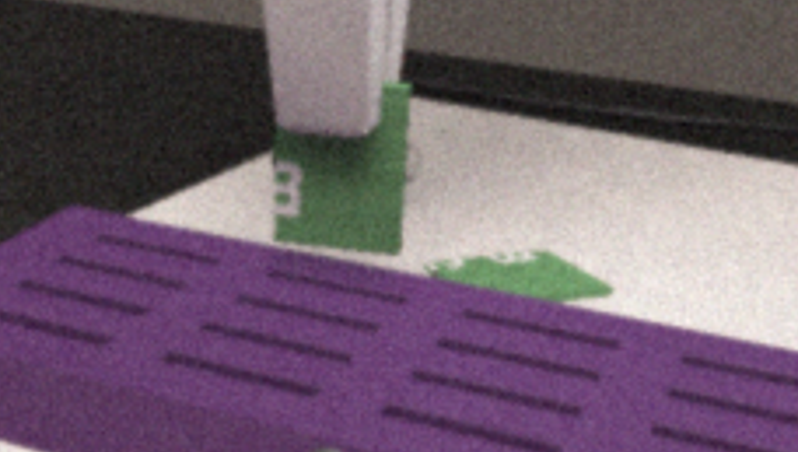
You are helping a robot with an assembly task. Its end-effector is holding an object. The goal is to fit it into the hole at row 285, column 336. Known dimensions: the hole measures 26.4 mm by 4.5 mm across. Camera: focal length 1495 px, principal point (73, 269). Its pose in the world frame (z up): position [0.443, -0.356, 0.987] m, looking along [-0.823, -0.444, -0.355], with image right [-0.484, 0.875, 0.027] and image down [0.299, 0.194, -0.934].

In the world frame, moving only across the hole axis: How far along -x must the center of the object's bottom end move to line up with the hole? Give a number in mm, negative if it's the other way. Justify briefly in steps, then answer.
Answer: Move right ≈ 0.5 mm, along [-0.30, 0.95, 0.00]
Move farther from the camera ≈ -7.6 mm, along [-0.95, -0.30, 0.00]
x: 0.5 × -0.3 + -7.6 × -0.95 = 7.1 mm
So: -7.1

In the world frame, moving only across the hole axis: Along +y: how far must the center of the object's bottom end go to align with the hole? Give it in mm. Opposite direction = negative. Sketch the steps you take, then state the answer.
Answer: Move right ≈ 0.5 mm, along [-0.30, 0.95, 0.00]
Move farther from the camera ≈ -7.6 mm, along [-0.95, -0.30, 0.00]
y: 0.5 × 0.95 + -7.6 × -0.3 = 2.8 mm
So: 2.8

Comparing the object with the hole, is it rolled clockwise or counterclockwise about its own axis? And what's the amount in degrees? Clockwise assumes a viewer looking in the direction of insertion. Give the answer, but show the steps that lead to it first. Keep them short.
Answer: Across its leading end, its midline runs from (275, 240) to (400, 254)
Matched to the hole, that would run from (277, 238) to (398, 256)
So it's rolled about 5° counterclockwise
So: 5° counterclockwise

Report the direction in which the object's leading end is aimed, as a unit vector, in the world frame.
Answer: [0.00, 0.05, -1.00]

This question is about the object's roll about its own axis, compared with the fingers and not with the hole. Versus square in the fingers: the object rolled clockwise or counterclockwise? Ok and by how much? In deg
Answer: 5° counterclockwise

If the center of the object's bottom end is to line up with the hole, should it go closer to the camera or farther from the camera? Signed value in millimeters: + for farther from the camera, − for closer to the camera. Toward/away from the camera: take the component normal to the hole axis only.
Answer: -7.6

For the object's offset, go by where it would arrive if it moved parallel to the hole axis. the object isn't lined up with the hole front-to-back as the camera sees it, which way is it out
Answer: back, away from the camera

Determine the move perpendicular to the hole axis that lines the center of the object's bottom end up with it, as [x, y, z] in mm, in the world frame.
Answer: [7.1, 2.8, 0.0]

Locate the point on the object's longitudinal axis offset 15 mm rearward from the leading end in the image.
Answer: (339, 170)

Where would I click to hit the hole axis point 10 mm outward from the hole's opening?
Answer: (340, 234)

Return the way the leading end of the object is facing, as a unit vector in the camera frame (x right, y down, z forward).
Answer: [0.02, 0.94, 0.33]

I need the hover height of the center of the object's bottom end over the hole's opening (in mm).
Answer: 4.7

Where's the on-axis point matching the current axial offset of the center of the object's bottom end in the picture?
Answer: (338, 261)

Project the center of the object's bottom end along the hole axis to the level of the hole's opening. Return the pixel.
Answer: (334, 270)

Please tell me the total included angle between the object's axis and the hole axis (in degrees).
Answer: 3
